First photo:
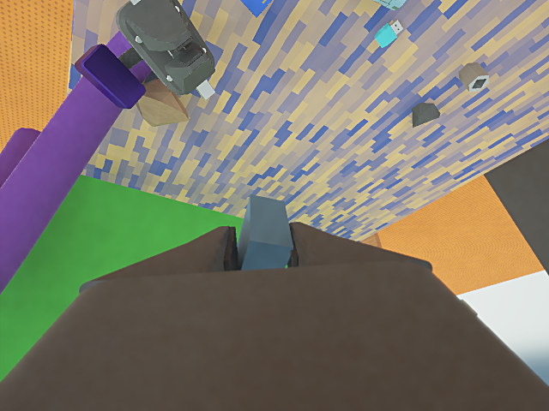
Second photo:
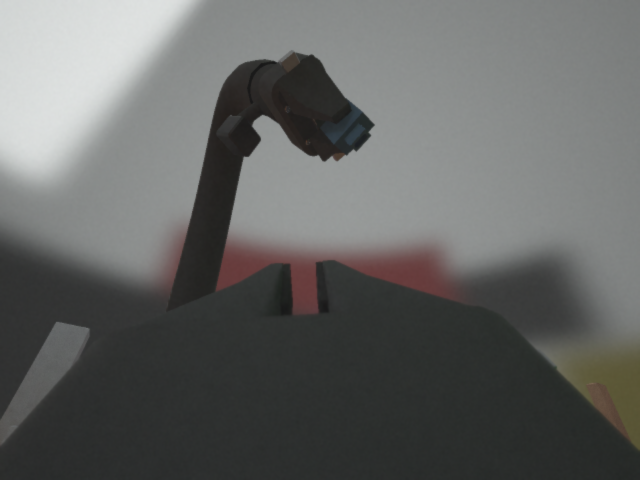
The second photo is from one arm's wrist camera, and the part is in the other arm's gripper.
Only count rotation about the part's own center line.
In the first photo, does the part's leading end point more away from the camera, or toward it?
Away
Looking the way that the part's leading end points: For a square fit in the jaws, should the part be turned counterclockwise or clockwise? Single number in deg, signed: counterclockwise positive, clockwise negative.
17
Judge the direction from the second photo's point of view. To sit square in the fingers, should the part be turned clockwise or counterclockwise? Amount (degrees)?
Clockwise, 17 deg
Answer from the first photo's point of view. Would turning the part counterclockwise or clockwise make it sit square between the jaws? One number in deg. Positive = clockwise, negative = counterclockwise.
-17
